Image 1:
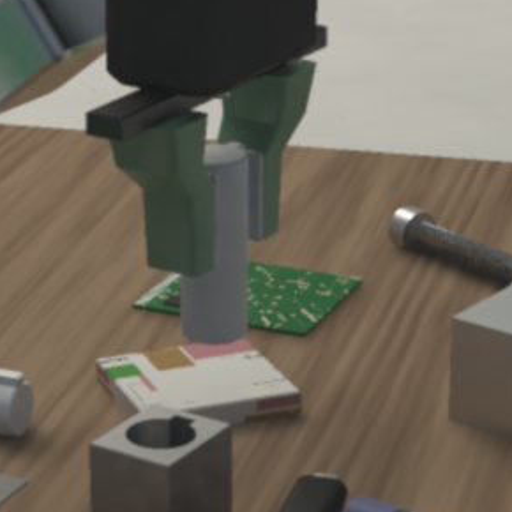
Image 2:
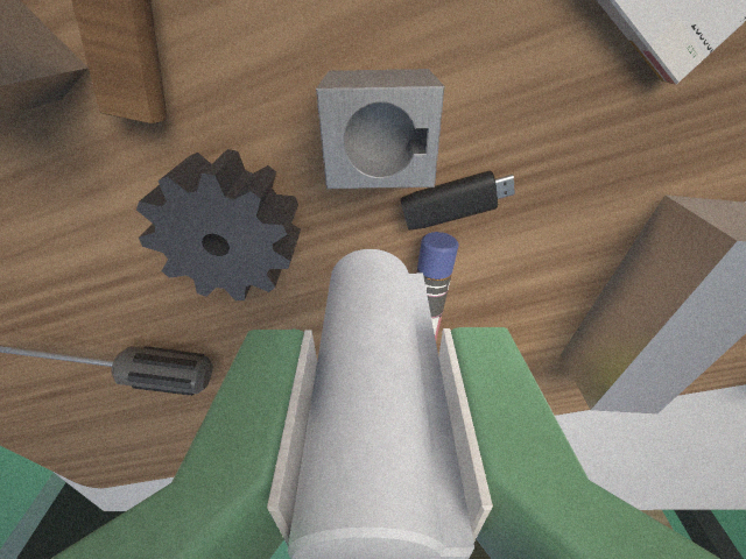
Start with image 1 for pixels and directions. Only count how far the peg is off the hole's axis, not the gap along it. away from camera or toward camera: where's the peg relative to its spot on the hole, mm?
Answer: toward camera, 12.7 mm
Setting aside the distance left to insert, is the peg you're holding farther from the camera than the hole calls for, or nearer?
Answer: Nearer
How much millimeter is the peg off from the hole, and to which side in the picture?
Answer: 14.2 mm to the right
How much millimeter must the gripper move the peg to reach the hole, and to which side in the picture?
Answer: 14.2 mm to the left
